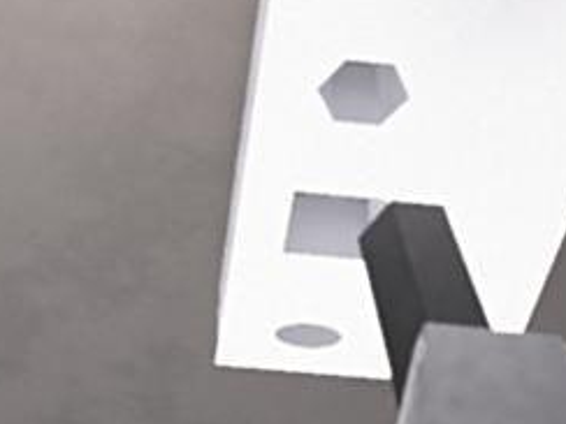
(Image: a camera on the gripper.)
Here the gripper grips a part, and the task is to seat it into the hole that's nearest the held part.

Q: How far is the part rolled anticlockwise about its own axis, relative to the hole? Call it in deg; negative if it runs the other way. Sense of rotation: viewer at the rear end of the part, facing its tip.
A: -0.7

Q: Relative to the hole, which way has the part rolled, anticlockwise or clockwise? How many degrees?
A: Clockwise, 0.7°

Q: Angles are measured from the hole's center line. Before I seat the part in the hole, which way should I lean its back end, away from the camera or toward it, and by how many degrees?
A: Away from the camera, by 19.9 degrees.

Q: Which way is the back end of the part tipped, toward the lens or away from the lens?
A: Toward the lens

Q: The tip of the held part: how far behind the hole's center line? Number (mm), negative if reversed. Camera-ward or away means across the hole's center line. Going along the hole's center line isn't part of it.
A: -1.4

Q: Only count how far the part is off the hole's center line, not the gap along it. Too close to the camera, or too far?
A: Too close.

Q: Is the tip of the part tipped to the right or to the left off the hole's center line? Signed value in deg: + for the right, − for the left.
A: -5.8

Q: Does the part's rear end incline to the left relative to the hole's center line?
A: No

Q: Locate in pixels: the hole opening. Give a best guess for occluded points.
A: [363, 93]

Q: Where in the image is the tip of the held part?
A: [409, 243]

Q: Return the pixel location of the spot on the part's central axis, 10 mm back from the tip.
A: [421, 281]

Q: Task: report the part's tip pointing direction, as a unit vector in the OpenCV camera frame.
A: [-0.05, -0.49, 0.87]

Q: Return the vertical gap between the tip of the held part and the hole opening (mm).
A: 30.2 mm

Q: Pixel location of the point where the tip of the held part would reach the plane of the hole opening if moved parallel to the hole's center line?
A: [397, 82]
